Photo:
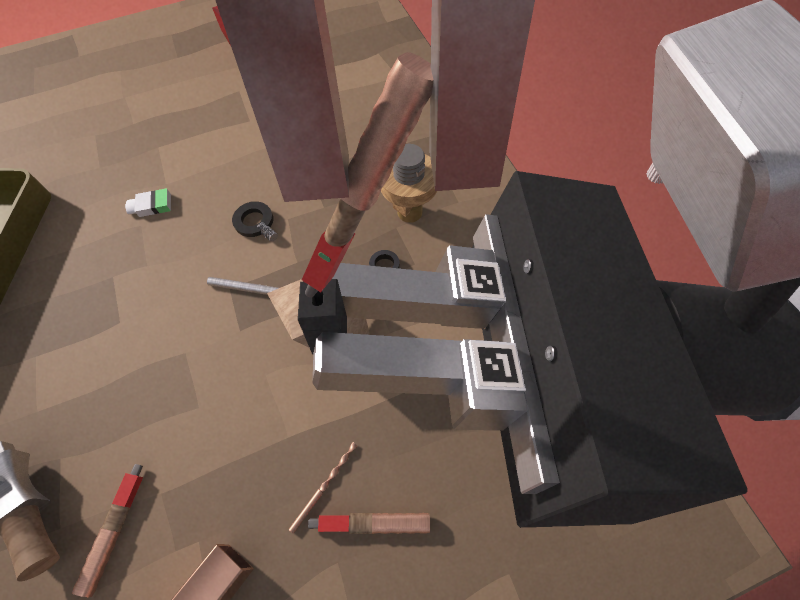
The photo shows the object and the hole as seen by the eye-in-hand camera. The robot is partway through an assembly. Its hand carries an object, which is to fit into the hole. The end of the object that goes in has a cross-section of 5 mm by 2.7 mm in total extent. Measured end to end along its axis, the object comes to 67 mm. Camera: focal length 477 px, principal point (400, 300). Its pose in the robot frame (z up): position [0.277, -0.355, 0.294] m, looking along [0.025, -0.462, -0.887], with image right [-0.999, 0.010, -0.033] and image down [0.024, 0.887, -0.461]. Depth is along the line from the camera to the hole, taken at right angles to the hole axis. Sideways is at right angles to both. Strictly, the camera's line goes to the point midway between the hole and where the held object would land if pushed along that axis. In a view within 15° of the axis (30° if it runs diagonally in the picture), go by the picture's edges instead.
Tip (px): (311, 292)
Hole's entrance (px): (317, 298)
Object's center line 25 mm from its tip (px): (342, 227)
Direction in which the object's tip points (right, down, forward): [-0.43, 0.62, 0.66]
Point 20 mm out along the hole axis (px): (304, 257)
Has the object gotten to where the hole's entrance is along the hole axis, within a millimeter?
No
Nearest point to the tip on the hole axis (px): (311, 277)
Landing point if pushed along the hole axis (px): (318, 311)
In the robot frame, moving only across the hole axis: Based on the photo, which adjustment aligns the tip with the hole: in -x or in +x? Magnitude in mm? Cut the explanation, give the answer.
+x, 0.5 mm
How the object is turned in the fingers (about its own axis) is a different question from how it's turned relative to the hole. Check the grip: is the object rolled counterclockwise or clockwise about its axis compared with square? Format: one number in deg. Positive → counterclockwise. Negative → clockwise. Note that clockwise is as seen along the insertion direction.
-25
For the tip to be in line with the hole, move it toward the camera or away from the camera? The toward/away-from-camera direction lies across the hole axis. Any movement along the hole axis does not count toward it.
Away
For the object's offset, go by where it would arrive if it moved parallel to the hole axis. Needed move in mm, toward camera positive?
-4.8 mm
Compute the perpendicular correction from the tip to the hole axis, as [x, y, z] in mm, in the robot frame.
[0.5, -4.9, -0.5]
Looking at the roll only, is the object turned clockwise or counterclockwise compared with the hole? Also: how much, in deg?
Clockwise, 27°
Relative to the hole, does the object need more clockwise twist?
No.
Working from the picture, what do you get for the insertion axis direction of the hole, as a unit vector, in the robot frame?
[0.00, 0.10, -0.99]
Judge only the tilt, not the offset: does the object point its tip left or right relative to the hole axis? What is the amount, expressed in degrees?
Left, 29°
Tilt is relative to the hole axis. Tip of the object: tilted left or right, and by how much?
Left by 29°
